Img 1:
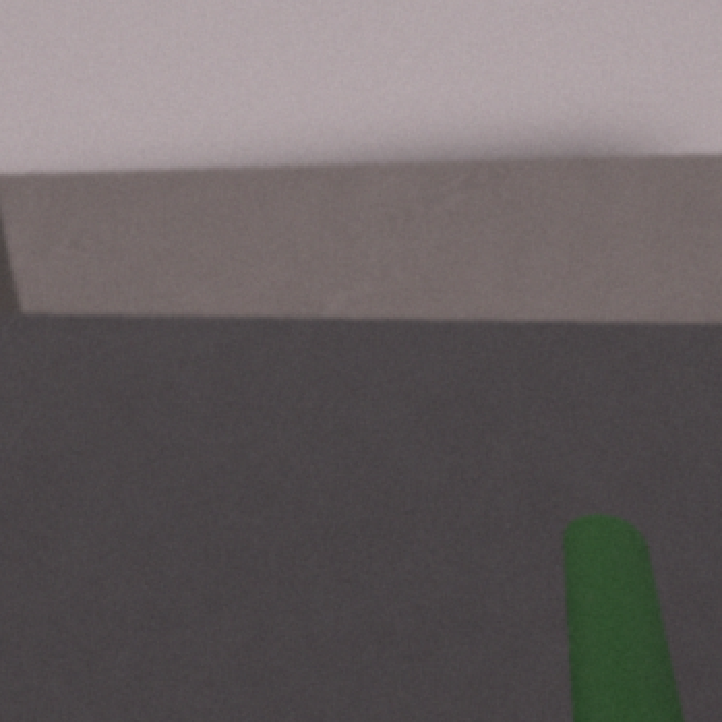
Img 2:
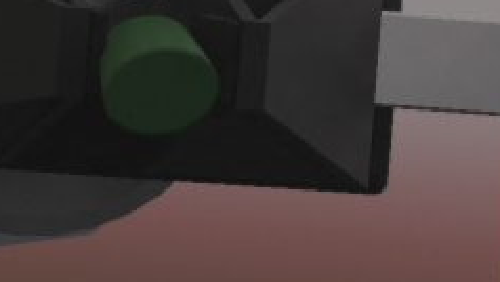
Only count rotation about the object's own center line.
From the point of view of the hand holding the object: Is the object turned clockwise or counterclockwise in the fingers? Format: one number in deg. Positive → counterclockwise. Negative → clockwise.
-17

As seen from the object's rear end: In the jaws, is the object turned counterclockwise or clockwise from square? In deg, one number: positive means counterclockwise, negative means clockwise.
-17
